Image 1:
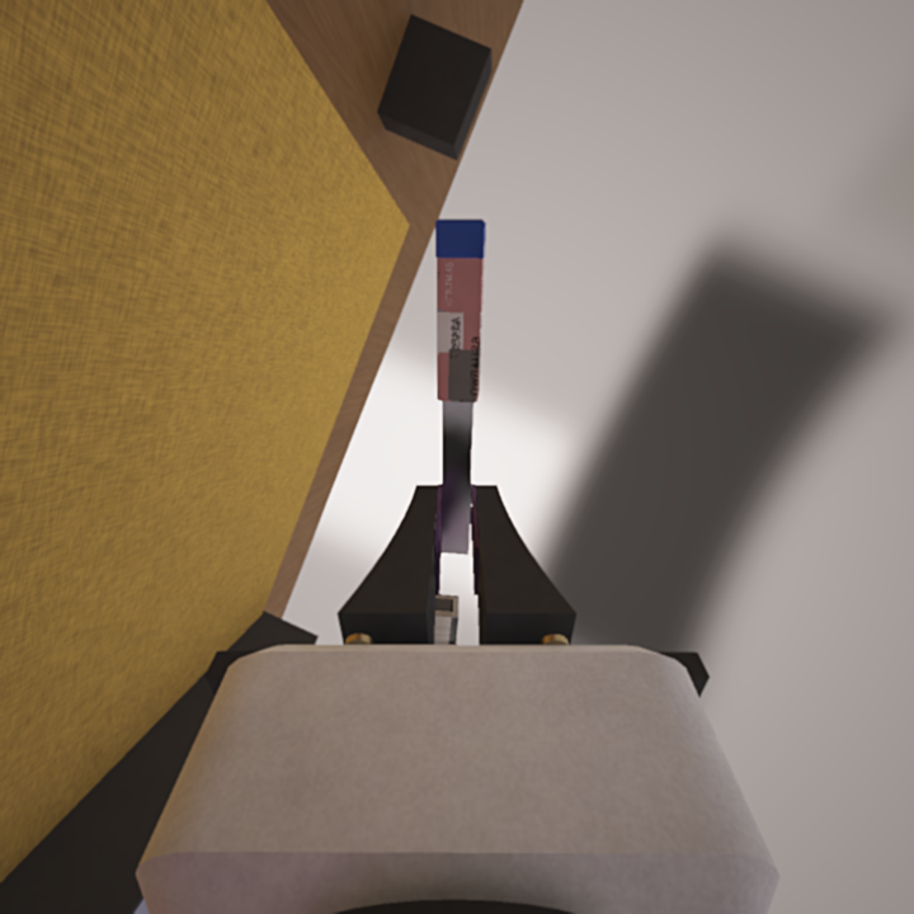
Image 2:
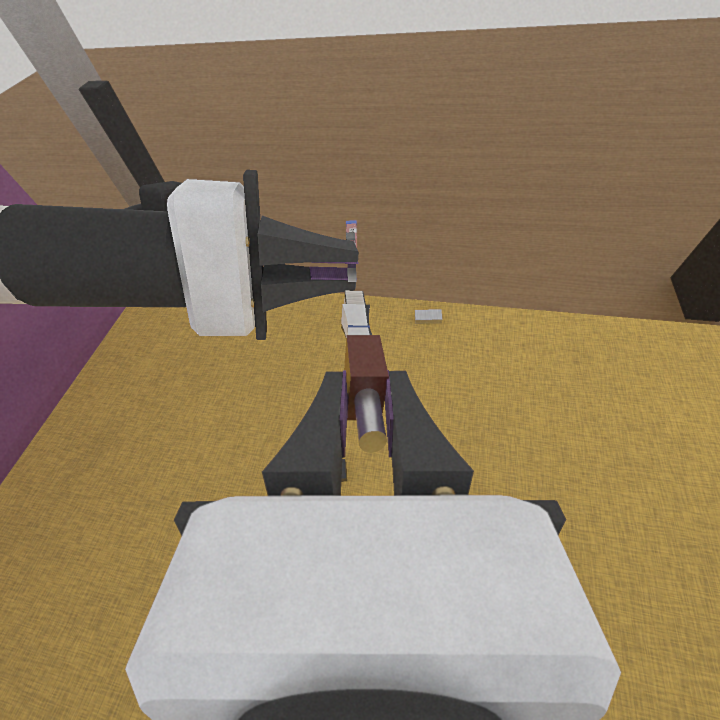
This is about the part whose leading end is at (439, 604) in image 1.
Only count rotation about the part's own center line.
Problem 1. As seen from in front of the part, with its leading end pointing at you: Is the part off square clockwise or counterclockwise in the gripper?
counterclockwise
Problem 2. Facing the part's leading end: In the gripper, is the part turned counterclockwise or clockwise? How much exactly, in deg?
counterclockwise, 5.6 degrees
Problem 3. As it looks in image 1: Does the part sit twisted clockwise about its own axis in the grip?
no
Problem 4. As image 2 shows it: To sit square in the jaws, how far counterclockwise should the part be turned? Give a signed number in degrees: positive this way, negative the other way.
5.6
